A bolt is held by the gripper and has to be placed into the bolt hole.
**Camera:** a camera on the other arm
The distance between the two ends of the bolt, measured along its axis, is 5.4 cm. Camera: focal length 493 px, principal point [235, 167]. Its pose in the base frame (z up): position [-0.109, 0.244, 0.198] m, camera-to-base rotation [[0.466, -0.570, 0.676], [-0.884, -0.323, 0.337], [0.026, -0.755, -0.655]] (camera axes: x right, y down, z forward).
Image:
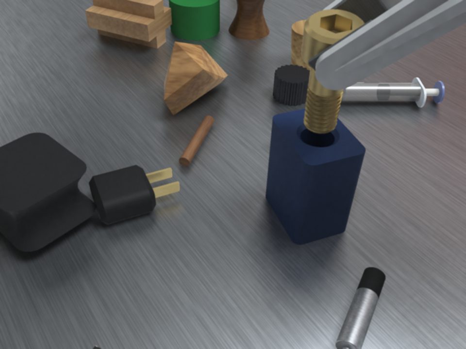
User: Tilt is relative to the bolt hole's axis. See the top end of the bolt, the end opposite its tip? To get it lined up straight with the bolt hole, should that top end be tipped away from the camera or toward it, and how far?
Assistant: Away from the camera, 7 degrees.

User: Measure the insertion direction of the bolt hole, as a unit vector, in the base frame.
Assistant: [0.00, 0.00, -1.00]

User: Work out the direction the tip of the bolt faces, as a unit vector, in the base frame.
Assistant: [0.12, 0.03, -0.99]

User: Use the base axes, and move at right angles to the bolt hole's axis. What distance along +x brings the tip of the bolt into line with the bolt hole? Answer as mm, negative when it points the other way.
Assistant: 0.0

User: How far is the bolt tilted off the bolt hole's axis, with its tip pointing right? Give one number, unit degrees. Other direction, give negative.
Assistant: 0

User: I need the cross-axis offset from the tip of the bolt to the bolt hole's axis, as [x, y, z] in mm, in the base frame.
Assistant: [0.0, 0.0, 0.0]

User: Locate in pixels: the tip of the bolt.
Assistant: [319, 123]

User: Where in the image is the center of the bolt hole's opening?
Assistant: [318, 133]

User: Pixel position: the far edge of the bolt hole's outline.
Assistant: [319, 124]

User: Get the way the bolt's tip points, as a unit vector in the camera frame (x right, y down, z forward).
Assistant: [0.01, 0.67, 0.74]

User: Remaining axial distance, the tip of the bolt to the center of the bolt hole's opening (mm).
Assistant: 6.4 mm

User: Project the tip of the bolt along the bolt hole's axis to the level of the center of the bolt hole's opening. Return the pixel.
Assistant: [318, 133]
